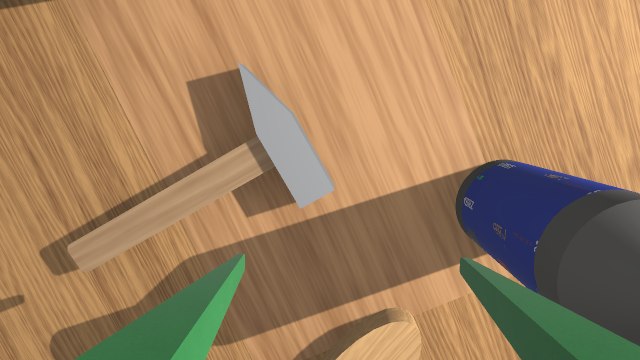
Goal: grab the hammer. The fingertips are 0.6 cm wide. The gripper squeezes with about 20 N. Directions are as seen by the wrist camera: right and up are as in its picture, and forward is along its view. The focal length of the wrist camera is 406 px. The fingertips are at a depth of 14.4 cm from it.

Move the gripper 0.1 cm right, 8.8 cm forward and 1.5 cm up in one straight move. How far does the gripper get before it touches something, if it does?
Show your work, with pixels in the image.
Path of the gripper's tip: (352, 262) to (342, 204)
Height above the table: 16.3 cm to 7.4 cm
Nothing is in the way.
Answer: All the way
